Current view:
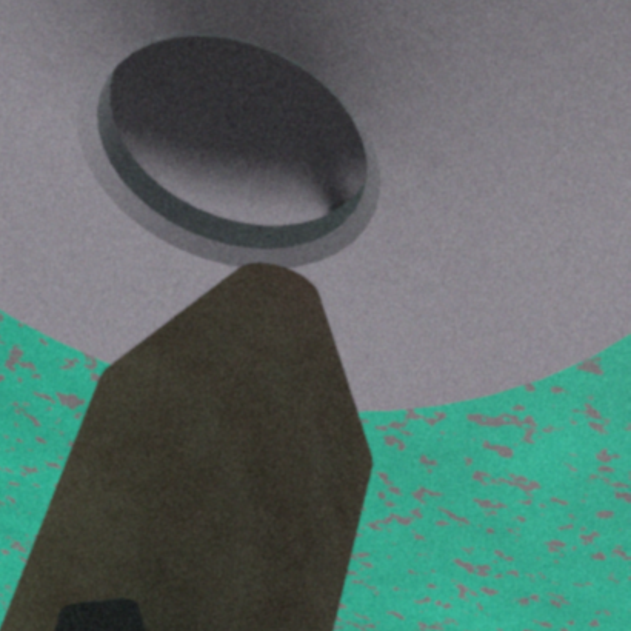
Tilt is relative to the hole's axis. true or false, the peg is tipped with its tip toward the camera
true
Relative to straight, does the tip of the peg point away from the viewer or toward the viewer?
toward
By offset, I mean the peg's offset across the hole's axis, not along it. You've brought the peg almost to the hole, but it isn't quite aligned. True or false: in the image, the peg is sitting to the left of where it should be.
False
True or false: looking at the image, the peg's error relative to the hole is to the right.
True
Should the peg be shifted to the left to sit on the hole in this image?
Yes
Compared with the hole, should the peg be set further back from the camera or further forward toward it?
Further back
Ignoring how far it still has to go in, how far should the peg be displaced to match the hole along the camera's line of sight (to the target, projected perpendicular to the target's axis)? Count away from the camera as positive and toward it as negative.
+4 mm
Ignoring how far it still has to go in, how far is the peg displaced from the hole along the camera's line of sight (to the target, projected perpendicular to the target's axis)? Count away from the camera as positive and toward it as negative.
-4 mm
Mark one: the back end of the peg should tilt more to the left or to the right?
left
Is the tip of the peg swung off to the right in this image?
No.
